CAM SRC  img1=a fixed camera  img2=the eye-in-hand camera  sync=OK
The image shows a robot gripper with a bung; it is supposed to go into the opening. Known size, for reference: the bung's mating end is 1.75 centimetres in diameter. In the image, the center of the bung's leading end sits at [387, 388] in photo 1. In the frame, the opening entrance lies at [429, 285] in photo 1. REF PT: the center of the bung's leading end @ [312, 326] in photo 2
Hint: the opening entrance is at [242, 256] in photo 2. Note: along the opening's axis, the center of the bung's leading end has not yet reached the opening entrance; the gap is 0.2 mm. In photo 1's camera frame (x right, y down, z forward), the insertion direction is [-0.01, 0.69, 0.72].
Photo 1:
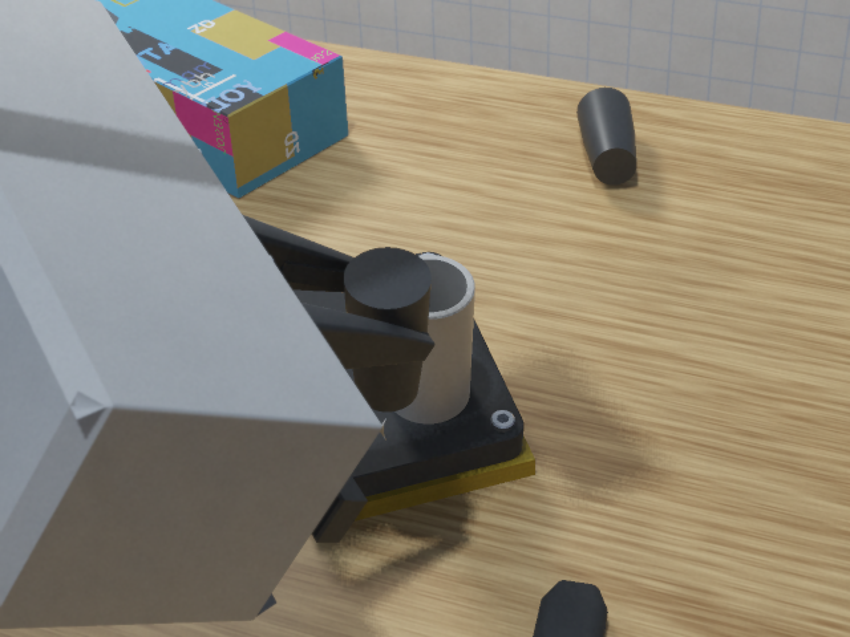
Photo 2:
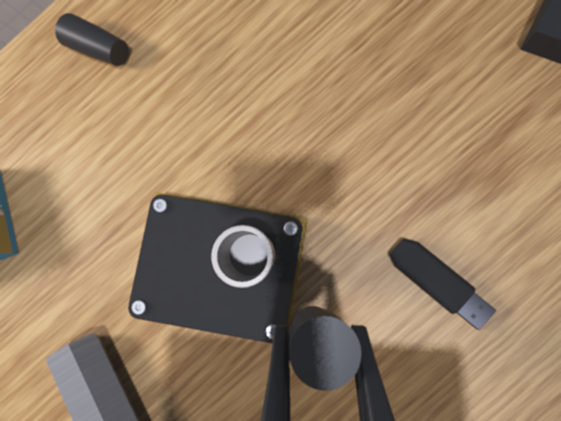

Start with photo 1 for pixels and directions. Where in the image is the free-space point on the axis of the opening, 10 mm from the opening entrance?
[430, 255]

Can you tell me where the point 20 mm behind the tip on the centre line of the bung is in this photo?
[387, 328]

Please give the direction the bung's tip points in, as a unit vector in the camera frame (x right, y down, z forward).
[-0.02, 0.69, 0.72]

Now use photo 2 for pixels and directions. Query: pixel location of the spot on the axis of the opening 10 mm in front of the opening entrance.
[239, 256]

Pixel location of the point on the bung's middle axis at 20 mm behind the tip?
[318, 339]

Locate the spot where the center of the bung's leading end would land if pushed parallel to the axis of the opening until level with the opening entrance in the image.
[312, 326]

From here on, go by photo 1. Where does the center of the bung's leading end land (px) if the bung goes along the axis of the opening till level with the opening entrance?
[387, 388]

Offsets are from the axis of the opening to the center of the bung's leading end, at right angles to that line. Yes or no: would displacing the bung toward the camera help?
No

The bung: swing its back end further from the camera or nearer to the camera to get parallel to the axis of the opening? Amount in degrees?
0 deg

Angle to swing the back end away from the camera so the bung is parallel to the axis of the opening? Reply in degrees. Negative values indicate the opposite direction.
0

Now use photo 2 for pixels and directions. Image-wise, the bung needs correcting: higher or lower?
Higher

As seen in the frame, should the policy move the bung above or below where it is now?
Above

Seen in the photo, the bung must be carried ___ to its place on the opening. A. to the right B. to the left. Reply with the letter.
B
